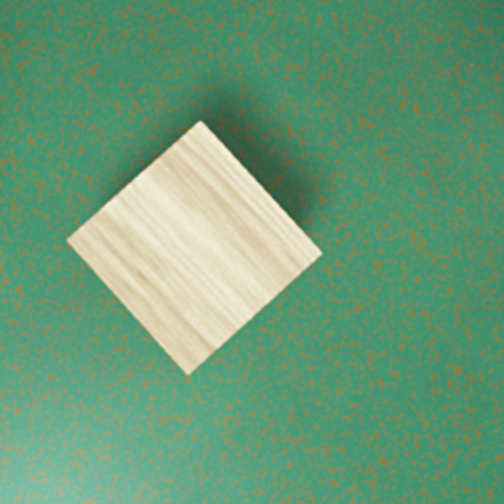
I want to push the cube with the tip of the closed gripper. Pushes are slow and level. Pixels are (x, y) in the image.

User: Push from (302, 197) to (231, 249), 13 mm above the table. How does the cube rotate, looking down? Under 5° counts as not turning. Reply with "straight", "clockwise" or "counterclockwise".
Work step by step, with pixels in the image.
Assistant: In the image, it goes mostly left.
The center of mass is at (189, 255). Projected to the push's height, it's at (187, 259).
The push's line passes below the center of mass.
Pushing left, below the center of mass, turns it clockwise.
Answer: clockwise
